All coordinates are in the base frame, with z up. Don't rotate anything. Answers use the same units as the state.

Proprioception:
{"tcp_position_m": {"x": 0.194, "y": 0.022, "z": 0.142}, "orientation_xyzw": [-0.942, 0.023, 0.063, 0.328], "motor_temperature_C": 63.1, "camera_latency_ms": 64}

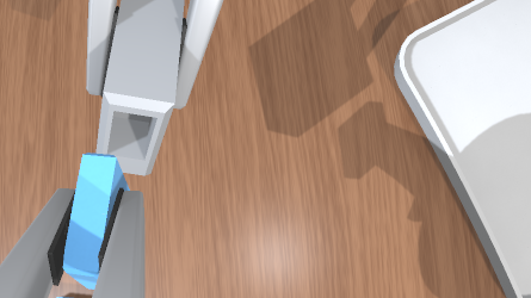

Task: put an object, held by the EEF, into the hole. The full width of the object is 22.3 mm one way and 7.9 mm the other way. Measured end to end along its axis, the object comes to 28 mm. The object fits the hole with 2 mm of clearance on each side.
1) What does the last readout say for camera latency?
64 ms
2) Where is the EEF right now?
{"x": 0.194, "y": 0.022, "z": 0.142}
